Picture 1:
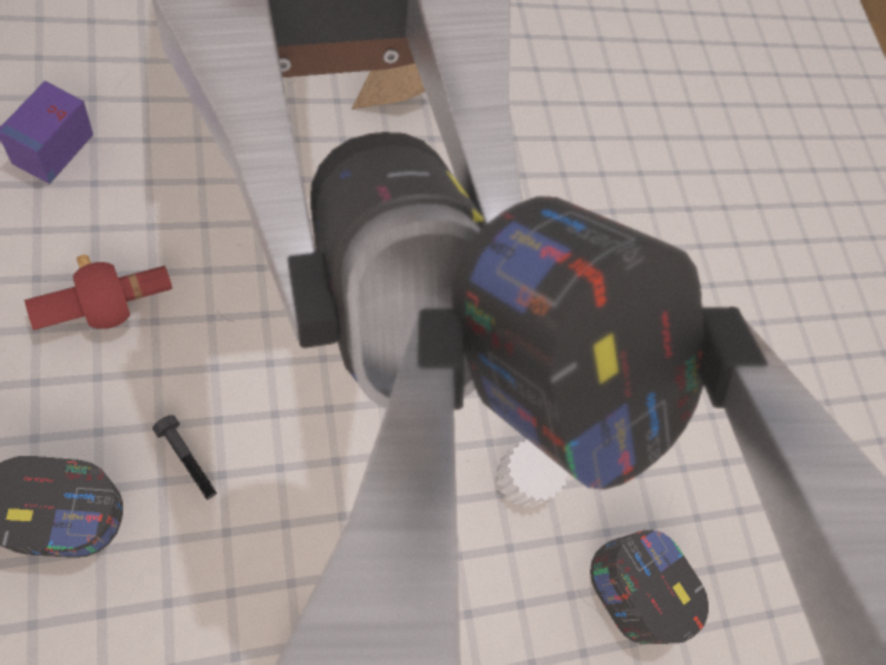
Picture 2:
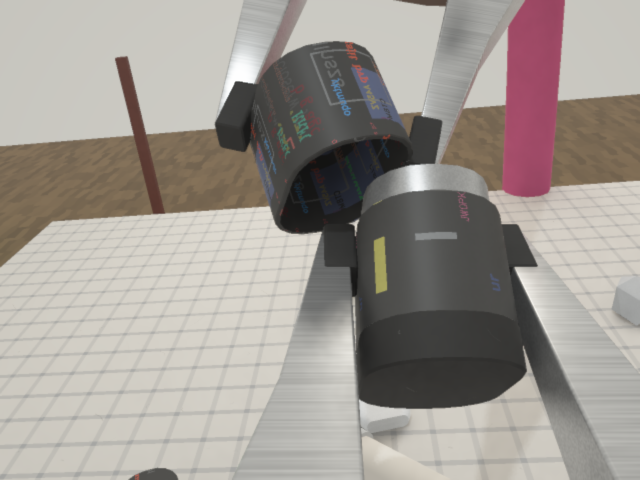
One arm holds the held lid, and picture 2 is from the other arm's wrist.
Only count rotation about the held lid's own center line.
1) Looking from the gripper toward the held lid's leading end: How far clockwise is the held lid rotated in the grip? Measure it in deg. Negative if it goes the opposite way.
-16
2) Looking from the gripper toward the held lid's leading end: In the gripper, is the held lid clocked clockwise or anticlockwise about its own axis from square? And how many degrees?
Anticlockwise, 16°
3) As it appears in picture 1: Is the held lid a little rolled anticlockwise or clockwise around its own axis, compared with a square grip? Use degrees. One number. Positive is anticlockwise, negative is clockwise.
16
